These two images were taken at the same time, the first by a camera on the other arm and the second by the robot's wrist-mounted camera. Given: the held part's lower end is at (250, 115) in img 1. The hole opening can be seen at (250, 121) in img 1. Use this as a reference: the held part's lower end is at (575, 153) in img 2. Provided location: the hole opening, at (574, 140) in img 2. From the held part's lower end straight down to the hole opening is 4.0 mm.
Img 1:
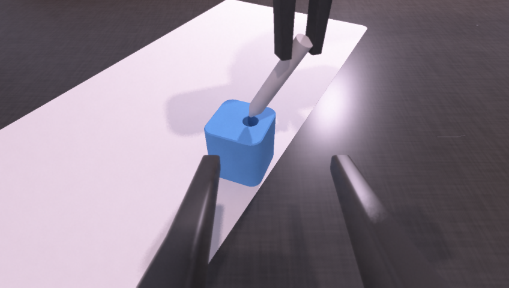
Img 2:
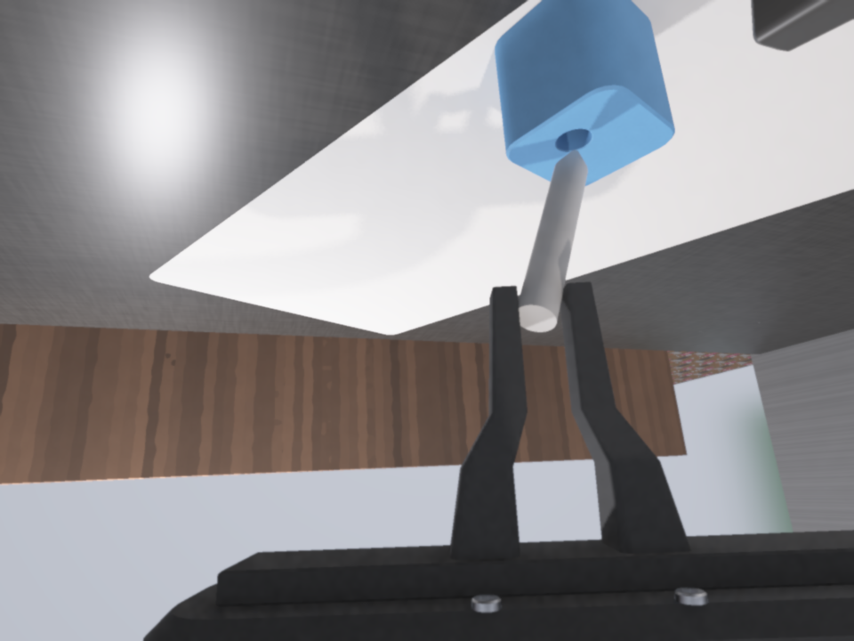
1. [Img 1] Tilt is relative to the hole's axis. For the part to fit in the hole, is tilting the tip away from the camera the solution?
No

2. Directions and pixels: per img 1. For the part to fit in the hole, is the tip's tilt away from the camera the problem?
Yes

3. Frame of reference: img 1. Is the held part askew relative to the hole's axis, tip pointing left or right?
left
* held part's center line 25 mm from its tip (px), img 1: (269, 90)
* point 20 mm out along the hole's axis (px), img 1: (249, 94)
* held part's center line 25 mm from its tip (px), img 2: (561, 210)
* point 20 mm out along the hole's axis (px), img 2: (583, 203)
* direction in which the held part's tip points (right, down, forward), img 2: [0.30, -0.77, 0.57]
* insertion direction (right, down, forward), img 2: [-0.05, -0.95, 0.30]
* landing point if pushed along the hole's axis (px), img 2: (573, 141)
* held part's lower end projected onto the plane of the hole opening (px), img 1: (250, 120)
